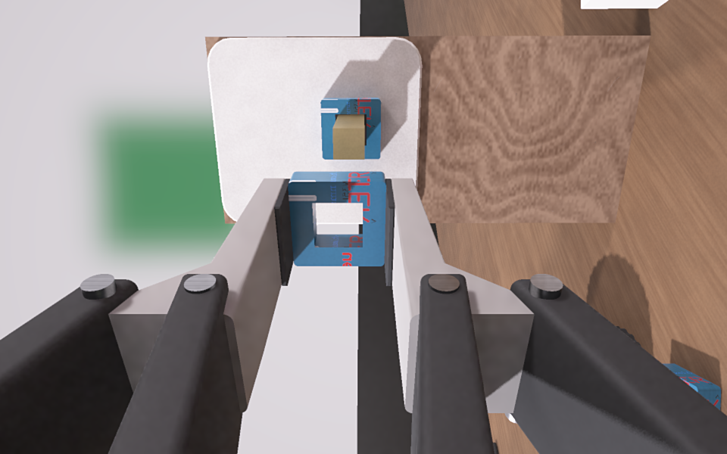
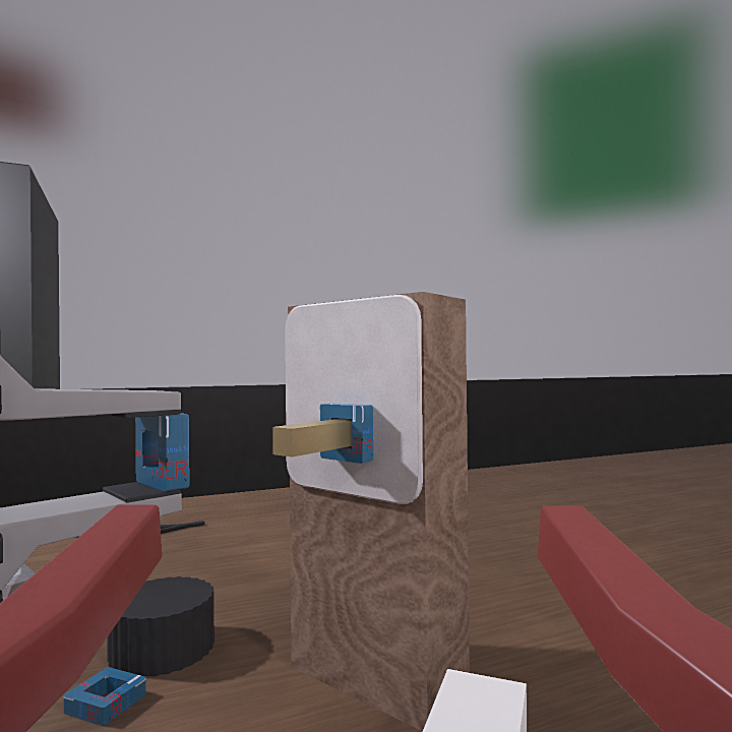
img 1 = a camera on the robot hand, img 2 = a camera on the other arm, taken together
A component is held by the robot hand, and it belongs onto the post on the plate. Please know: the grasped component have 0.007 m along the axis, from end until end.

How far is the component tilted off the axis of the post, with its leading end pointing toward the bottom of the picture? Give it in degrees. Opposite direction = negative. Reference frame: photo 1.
-6.6
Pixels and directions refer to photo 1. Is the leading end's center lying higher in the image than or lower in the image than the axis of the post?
lower
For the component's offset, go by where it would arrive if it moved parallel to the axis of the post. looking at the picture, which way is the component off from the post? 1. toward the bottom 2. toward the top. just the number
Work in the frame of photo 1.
1
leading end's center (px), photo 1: (339, 213)
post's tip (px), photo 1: (348, 144)
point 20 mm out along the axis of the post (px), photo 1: (346, 156)
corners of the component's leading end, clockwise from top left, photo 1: (291, 171), (384, 171), (383, 252), (297, 252)
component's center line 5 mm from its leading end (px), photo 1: (338, 221)
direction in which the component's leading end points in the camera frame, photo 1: [0.00, -0.45, 0.89]
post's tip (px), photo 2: (282, 441)
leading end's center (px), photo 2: (172, 447)
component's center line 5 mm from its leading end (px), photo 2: (157, 449)
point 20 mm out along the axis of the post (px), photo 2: (237, 448)
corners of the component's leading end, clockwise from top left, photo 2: (157, 410), (189, 414), (190, 488), (158, 477)
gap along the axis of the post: 36.7 mm
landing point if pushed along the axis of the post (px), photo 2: (261, 435)
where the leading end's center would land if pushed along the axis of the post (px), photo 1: (344, 179)
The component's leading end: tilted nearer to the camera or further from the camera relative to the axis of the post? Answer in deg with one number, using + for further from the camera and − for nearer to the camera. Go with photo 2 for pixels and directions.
-6.5
